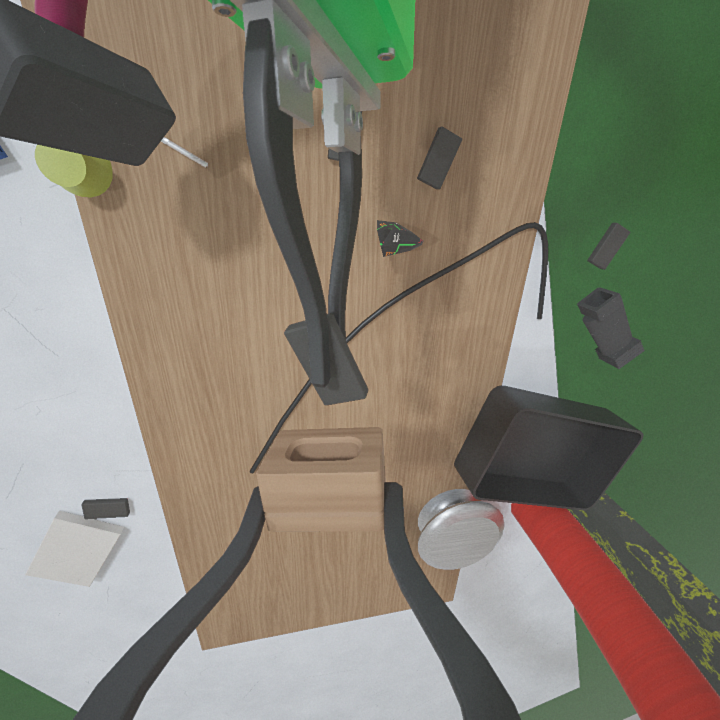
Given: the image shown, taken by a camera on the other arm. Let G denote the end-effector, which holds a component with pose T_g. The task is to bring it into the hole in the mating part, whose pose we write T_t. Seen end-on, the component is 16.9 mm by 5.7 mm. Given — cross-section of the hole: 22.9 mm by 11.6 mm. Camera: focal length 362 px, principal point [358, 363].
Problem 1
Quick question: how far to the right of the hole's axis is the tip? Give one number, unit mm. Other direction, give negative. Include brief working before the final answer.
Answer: Tip at [346, 398], hole at [324, 448]
Gap along the axis ≈ 12.4 mm
Pushed straight in, it lands at [349, 428]
Its miss has a component of 27.8 px to the right
Scale that way ≈ 2.83 px/mm
Offset = 27.8 / 2.83 = 9.8 mm
So: 9.8

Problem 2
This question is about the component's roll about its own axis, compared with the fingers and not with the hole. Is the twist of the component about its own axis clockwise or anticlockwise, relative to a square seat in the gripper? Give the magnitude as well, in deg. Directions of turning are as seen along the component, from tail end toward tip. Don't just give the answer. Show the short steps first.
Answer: Across its tip, its midline runs from [327, 401] to [366, 394]
Square in the fingers, that would run from [327, 402] to [366, 394]
So it's rolled about 1° clockwise
So: 1 degree clockwise

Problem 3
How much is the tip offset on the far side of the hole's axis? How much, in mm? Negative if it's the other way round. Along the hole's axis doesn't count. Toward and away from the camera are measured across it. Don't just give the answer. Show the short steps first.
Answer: Tip at [346, 398], hole at [324, 448]
Gap along the axis ≈ 12.4 mm
Pushed straight in, it lands at [349, 428]
Its miss has a component of 16.0 px further from the camera
Scale that way ≈ 1.45 px/mm
Offset = 16.0 / 1.45 = 11.0 mm
So: 11.0

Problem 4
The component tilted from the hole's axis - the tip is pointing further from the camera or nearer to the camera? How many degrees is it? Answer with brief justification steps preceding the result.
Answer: Tip at [346, 398]
10 mm back along its center line: [335, 376]
If it were straight, that would be at [344, 372]
The difference has a component of 1.5 px nearer to the camera
At about 1.01 px/mm, that's 1.5 / 1.01 = 1.5 mm
Its tail end leans asin(1.5 / 10) = 9° that way, so its tip points further from the camera
So: 9 degrees further

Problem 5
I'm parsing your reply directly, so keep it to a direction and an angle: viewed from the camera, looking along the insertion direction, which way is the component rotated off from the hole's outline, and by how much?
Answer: clockwise 11°

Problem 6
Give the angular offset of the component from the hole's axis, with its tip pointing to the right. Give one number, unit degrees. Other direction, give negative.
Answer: 19

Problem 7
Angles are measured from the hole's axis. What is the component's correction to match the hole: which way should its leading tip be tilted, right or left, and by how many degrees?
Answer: Left, 19 degrees

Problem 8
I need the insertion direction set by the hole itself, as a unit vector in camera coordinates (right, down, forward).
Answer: [0.08, 0.94, 0.33]
